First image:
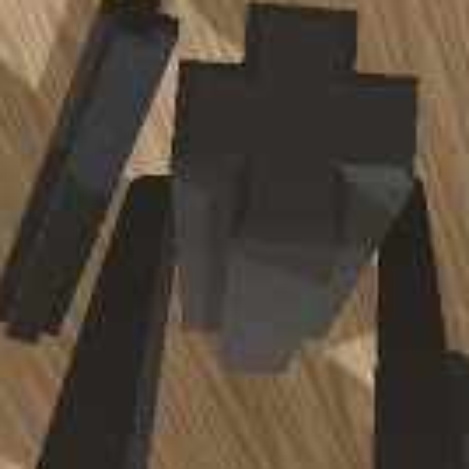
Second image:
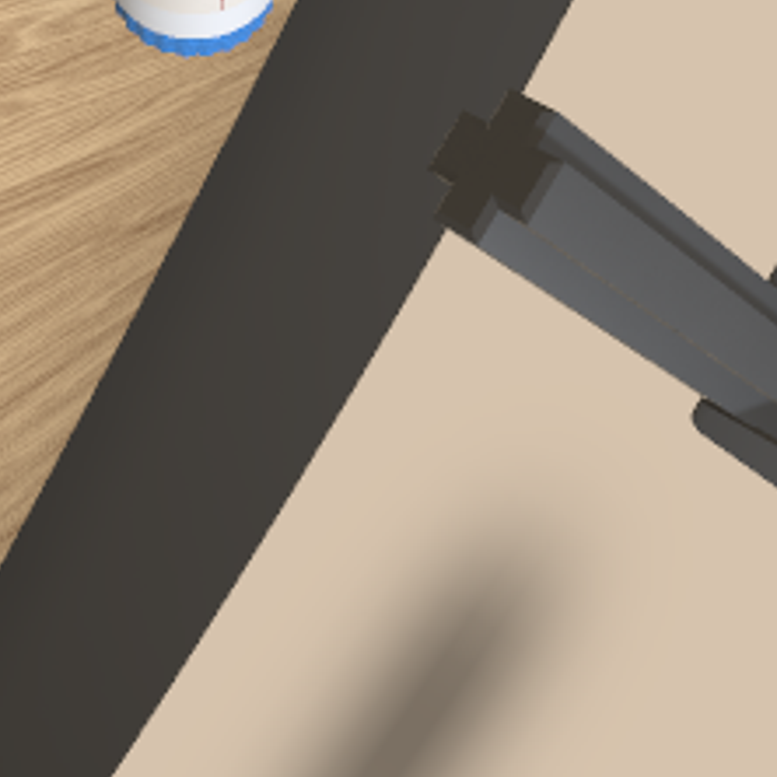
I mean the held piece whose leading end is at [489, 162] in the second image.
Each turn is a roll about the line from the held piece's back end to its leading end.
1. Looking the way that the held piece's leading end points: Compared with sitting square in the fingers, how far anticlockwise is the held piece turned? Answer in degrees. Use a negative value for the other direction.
-3

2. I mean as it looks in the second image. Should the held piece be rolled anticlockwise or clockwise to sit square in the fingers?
clockwise

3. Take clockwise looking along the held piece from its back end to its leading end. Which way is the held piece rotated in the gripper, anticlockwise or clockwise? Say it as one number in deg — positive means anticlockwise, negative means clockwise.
-3
